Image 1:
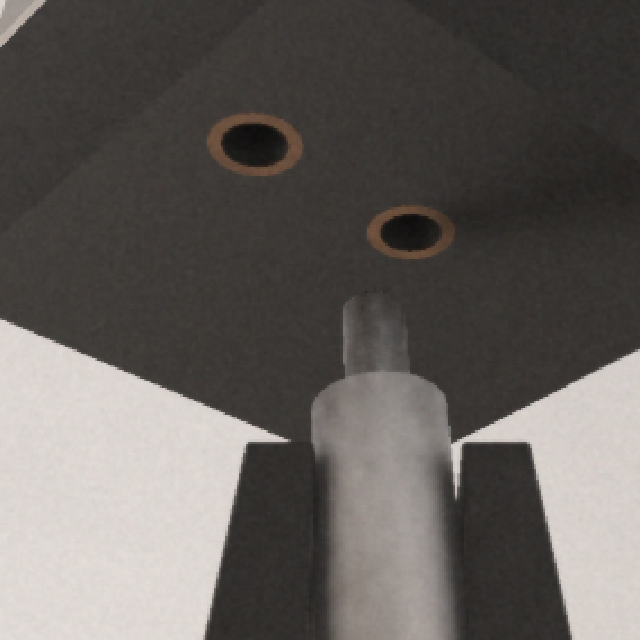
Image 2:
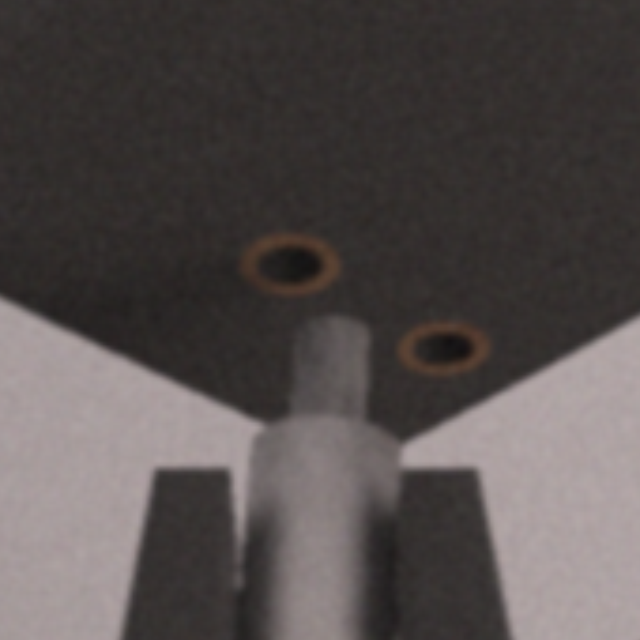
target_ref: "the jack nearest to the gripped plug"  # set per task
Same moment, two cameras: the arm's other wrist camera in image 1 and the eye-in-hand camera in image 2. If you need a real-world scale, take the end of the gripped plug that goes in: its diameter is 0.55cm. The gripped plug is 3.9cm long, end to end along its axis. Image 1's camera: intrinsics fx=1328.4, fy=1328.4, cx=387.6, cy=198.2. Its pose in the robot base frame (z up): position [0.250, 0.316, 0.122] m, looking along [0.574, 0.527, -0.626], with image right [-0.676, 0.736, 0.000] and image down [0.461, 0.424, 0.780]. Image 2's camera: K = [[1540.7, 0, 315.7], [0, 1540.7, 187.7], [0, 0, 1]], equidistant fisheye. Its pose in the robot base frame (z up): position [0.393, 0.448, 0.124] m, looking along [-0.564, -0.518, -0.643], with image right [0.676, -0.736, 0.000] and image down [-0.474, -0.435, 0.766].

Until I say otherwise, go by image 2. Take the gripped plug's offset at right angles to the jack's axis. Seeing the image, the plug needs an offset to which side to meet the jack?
The left

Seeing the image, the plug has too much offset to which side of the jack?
The right

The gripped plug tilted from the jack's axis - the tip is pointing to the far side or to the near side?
near side

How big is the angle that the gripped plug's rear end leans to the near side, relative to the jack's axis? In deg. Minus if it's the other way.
-3

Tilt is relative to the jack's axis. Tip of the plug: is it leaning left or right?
Right.

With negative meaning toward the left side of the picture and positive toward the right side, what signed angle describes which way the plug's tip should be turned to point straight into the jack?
-3°

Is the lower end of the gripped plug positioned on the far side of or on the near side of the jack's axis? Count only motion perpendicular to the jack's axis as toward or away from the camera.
near side

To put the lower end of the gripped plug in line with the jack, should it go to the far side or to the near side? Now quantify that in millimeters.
far side, 1 mm

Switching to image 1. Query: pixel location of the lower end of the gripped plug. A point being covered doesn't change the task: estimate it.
(373, 303)

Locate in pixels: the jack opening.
(410, 232)

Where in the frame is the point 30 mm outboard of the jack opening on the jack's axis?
(415, 544)

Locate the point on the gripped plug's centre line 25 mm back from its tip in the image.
(388, 567)

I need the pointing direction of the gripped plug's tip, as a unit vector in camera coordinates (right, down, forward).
[-0.05, -0.75, 0.66]

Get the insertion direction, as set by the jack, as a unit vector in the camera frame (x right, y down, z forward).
[0.00, -0.78, 0.63]

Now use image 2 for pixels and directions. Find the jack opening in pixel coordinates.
(290, 265)

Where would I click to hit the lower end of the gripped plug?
(333, 326)

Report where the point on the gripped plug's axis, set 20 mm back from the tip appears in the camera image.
(319, 564)

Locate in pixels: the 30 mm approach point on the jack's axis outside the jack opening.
(286, 606)

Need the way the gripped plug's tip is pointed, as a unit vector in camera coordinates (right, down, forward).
[0.05, -0.80, 0.60]

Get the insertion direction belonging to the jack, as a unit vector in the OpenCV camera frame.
[0.00, -0.77, 0.64]

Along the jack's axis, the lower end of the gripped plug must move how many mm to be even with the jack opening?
7 mm

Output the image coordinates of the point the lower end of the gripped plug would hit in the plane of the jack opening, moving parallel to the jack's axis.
(332, 255)

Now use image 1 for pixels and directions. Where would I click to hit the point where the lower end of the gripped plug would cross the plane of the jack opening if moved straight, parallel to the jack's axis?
(373, 240)
